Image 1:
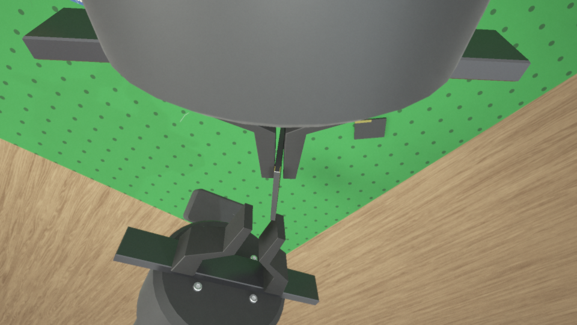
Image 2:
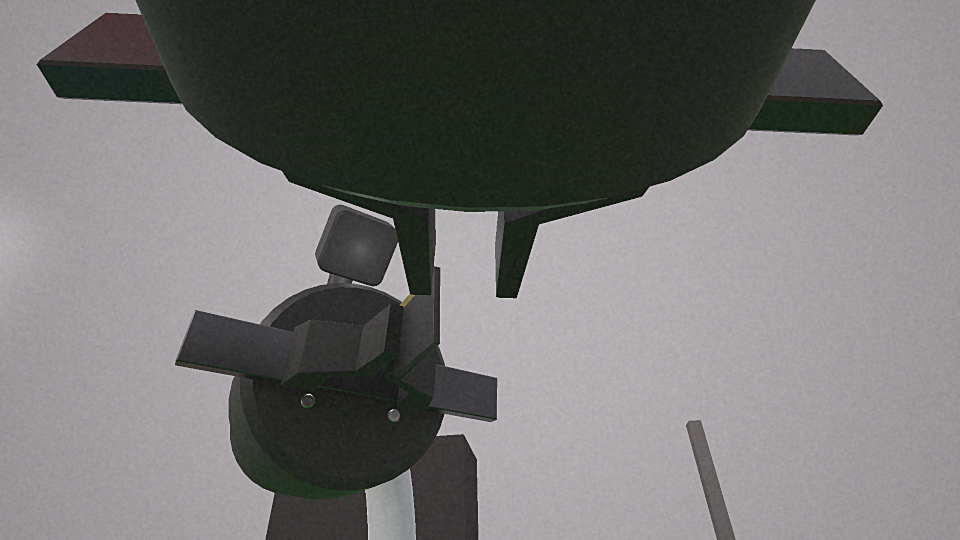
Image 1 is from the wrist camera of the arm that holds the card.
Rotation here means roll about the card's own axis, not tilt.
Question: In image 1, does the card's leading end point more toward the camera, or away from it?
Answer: Away

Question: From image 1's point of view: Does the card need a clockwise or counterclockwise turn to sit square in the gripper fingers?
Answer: Counterclockwise

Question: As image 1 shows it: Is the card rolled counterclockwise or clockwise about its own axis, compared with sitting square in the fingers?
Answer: Clockwise

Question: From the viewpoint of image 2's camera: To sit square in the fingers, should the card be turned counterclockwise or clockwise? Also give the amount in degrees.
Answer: Clockwise, 4.2 degrees

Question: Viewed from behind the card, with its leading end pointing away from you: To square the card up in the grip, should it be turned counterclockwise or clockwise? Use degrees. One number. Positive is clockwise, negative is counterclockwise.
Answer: -4.2
